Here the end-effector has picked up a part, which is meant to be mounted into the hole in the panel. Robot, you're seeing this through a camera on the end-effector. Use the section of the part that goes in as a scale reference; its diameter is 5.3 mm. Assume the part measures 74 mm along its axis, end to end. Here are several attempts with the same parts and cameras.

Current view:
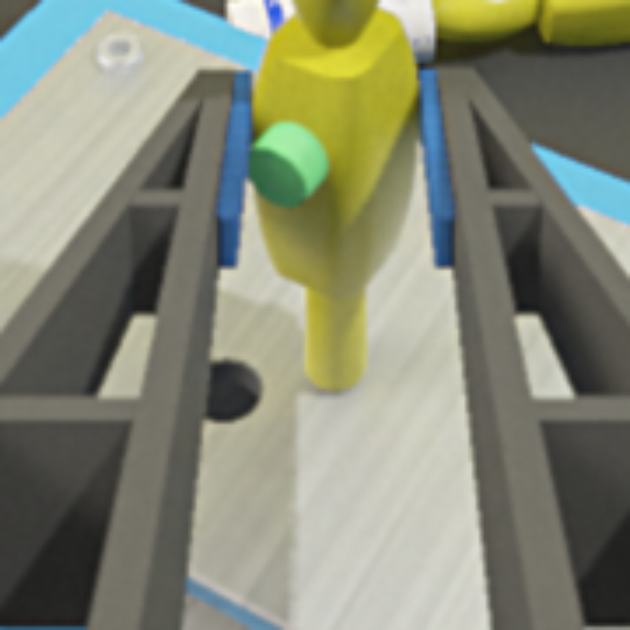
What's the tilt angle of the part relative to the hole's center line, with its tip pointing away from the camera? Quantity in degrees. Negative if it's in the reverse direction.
-7
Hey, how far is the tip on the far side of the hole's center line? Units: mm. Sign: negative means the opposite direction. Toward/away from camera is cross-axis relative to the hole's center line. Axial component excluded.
1.4
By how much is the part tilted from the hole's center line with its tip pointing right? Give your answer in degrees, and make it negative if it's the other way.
0
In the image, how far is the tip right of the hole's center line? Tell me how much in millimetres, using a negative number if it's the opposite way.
9.4

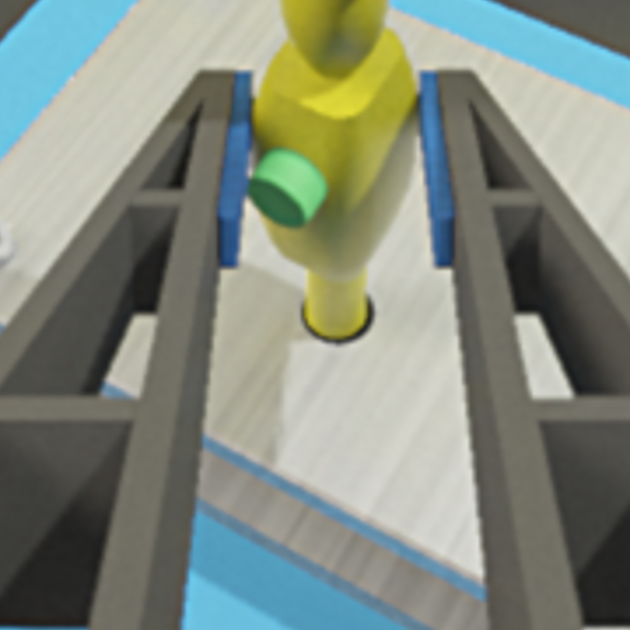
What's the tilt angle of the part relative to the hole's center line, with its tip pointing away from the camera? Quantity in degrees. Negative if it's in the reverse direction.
0
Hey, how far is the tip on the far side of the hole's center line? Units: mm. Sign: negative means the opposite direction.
-0.1
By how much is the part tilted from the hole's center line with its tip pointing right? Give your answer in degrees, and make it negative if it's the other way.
0
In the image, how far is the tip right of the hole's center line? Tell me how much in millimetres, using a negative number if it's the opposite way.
-0.2

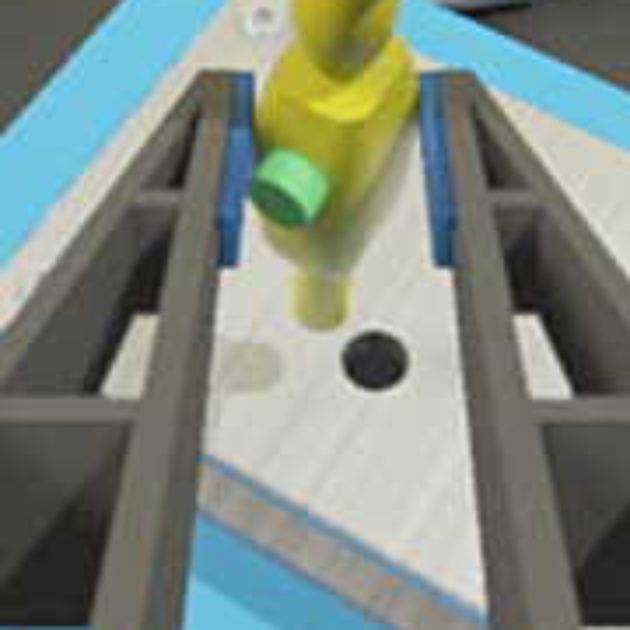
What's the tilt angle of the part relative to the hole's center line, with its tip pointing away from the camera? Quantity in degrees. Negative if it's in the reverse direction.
0
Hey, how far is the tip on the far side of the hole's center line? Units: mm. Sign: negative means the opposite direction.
-0.7
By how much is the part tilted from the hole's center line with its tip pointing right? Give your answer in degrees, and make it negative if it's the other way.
-3
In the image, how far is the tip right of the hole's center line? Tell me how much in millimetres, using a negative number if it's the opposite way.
-5.0

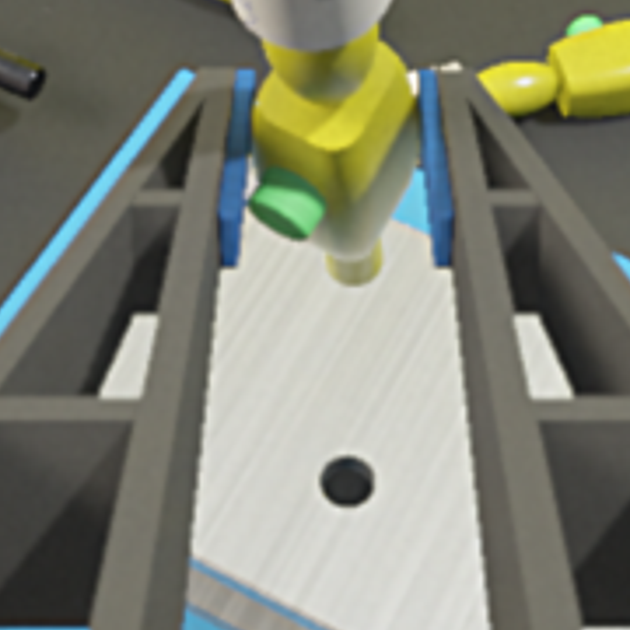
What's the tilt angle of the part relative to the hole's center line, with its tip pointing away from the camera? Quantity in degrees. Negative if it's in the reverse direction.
11
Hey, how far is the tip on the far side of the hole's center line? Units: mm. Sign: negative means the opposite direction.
-3.7
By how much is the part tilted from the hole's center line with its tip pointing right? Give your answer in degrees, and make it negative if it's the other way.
3
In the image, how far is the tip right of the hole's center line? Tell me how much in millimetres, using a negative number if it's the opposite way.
0.4

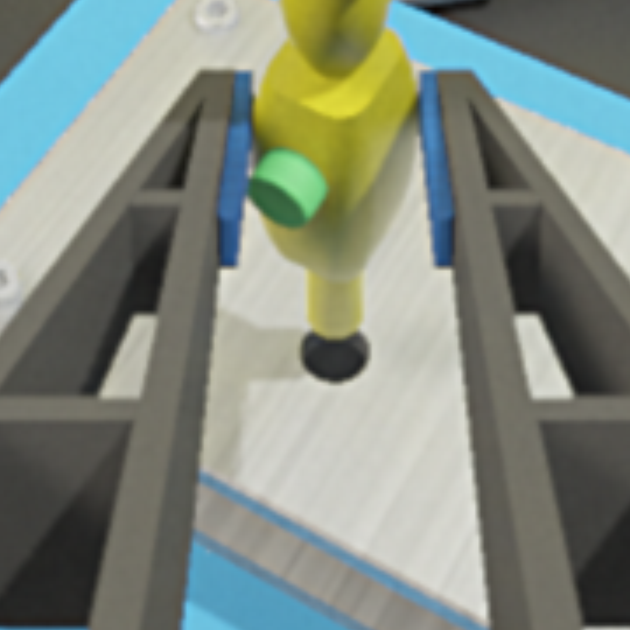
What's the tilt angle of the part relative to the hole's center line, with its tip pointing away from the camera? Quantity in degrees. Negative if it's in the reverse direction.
0
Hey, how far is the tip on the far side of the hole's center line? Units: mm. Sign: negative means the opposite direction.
0.0
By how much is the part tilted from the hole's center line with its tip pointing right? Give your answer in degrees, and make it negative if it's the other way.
0
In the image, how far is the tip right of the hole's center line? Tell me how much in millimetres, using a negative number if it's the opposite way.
0.0
